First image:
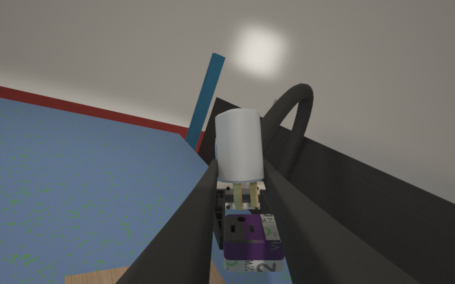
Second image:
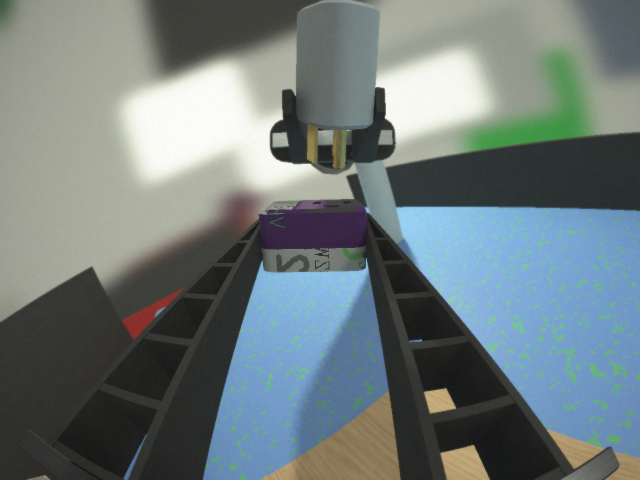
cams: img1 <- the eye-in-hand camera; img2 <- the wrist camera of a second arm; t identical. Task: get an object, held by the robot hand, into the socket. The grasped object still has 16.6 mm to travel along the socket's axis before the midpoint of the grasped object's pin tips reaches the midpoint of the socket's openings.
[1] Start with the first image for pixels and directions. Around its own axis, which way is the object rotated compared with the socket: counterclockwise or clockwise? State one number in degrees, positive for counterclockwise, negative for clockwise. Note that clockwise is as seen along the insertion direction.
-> 32

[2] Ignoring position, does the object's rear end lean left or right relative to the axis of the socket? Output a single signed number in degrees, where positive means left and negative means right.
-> 5

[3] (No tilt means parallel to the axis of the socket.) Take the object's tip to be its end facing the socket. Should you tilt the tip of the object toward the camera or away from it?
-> away

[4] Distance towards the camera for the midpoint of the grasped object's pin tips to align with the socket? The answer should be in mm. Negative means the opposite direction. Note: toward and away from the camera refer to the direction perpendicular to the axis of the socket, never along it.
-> -6

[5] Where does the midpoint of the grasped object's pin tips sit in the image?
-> (242,207)

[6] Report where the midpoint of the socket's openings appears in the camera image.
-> (241,223)

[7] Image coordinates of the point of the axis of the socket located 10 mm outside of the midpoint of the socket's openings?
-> (242,211)

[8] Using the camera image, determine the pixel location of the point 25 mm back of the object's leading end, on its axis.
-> (240,169)

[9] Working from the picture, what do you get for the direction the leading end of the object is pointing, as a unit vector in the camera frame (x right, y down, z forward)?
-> [0.06, 0.99, -0.08]

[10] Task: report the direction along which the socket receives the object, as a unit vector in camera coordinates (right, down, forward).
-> [0.00, 0.96, 0.26]

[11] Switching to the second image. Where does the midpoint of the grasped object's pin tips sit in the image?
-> (331,163)

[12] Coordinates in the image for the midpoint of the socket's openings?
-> (331,204)

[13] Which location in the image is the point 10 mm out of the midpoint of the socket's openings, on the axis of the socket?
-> (331,179)

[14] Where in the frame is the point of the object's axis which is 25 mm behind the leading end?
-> (333,103)

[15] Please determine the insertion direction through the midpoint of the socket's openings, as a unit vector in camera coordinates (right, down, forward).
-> [0.03, 0.98, 0.22]

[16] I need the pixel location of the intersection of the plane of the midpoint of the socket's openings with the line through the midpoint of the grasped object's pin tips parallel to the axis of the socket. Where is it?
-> (332,202)

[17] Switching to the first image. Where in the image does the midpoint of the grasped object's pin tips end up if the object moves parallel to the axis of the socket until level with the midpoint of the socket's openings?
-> (242,229)

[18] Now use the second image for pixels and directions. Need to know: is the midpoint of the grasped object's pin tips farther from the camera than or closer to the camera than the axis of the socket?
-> Farther

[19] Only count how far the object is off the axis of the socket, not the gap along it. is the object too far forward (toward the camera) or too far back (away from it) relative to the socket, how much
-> too far back, 6 mm
